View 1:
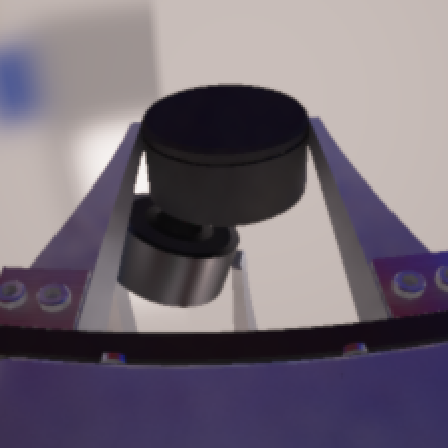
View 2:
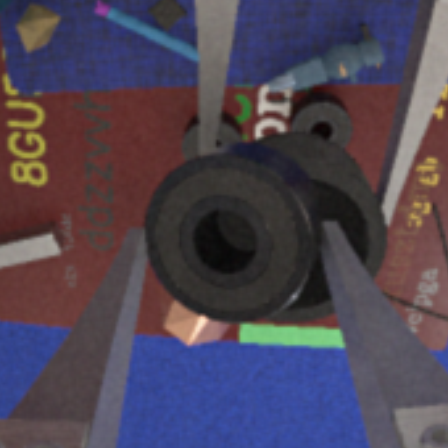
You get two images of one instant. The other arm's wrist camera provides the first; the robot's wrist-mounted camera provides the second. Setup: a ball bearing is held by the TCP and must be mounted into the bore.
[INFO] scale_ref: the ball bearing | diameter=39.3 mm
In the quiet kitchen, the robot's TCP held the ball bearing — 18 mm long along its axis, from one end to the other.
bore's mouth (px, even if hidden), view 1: [227, 181]
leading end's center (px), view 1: [179, 222]
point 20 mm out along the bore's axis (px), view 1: [229, 232]
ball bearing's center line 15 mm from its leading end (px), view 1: [167, 261]
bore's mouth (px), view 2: [296, 246]
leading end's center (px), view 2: [246, 221]
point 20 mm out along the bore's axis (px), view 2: [305, 285]
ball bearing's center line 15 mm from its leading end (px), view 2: [228, 238]
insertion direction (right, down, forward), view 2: [-0.07, -0.39, 0.92]
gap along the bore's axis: 8.6 mm
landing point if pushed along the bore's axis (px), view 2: [245, 207]
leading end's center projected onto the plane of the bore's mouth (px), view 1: [177, 199]

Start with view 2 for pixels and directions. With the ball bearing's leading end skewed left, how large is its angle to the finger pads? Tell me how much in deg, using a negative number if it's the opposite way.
-17.1

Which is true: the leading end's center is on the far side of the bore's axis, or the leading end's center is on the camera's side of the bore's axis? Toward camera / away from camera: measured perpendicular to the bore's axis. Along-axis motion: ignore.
camera's side

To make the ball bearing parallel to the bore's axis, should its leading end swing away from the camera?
no

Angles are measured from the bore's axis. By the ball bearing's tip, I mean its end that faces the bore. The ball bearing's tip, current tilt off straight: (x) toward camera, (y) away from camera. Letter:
y

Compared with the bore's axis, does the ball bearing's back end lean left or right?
left

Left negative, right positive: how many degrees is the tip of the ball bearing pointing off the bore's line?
15.5°

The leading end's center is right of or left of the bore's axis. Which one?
left

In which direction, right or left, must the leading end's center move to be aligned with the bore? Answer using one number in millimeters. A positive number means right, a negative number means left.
11.7

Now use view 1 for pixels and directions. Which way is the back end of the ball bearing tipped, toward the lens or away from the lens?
Toward the lens

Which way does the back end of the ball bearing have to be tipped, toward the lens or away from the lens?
Away from the lens

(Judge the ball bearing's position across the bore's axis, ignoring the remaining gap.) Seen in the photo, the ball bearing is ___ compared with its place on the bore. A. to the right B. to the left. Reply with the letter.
B

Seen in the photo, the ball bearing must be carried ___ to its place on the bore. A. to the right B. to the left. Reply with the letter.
A
